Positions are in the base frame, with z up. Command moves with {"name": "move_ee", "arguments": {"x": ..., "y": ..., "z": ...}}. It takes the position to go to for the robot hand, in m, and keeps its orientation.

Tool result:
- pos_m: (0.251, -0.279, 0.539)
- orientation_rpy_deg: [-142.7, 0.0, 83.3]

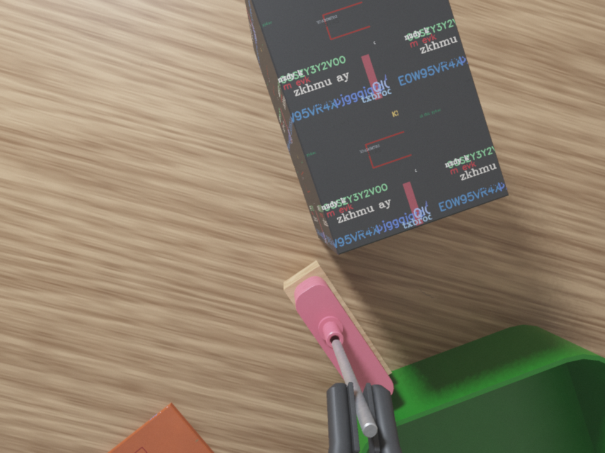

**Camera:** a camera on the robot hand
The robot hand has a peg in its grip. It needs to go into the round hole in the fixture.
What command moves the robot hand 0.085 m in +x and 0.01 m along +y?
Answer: {"name": "move_ee", "arguments": {"x": 0.336, "y": -0.269, "z": 0.539}}
